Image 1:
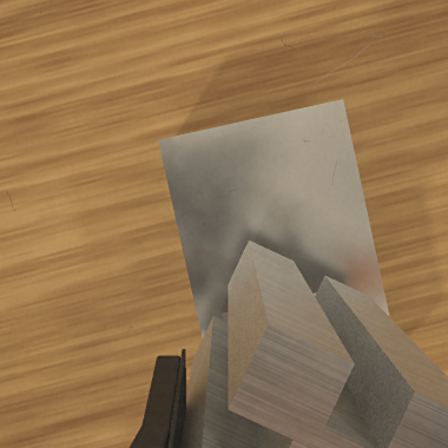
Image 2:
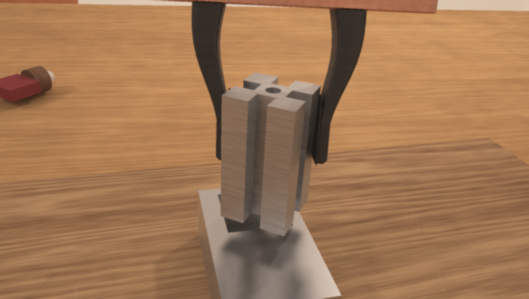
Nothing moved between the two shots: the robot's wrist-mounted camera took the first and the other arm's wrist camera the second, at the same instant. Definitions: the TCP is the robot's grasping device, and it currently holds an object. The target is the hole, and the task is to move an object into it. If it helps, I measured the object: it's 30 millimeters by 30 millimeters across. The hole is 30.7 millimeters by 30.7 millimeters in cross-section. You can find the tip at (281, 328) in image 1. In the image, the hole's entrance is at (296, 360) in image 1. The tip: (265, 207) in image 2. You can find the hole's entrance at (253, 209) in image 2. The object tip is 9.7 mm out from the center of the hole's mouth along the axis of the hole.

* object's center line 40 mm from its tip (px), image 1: (307, 418)
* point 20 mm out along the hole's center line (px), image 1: (308, 399)
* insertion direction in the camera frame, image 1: [0.00, -0.03, 1.00]
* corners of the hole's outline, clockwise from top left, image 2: (217, 194), (276, 189), (293, 225), (228, 232)
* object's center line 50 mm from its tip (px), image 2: (272, 106)
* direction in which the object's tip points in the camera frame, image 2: [-0.05, 0.87, 0.49]
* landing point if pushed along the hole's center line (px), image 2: (264, 224)
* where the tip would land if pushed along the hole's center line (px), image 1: (277, 314)
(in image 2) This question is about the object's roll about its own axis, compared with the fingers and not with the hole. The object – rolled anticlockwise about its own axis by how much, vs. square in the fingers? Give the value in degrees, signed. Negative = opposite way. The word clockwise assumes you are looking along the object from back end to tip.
-24
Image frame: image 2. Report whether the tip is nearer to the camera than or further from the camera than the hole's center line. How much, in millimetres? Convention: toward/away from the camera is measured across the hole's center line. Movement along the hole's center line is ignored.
nearer, 11.1 mm
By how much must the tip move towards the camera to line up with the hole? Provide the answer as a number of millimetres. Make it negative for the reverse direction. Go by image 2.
-11.1
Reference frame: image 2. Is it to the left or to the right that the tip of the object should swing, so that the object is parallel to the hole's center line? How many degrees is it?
0 deg
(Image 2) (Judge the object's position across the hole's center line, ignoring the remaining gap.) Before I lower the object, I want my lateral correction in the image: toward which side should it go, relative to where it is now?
The left.
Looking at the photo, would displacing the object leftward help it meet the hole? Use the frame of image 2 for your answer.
Yes
